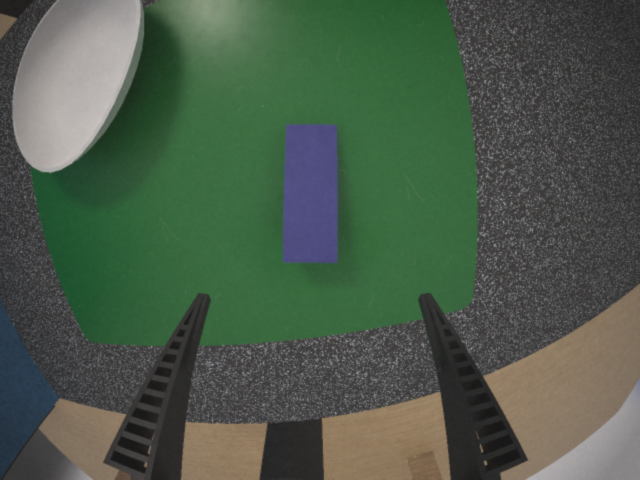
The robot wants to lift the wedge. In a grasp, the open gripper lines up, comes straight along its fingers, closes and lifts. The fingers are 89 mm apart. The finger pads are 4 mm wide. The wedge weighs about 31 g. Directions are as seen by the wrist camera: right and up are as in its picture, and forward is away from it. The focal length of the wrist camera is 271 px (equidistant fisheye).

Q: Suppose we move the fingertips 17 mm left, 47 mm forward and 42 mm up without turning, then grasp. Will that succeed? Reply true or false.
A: true

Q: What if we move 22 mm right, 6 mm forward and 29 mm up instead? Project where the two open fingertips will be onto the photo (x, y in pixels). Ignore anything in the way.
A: [262, 227] and [458, 228]

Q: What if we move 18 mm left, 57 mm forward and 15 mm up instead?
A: [218, 253] and [359, 254]

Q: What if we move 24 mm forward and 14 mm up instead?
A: [227, 259] and [402, 259]

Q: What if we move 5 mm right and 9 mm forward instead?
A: [228, 293] and [423, 292]
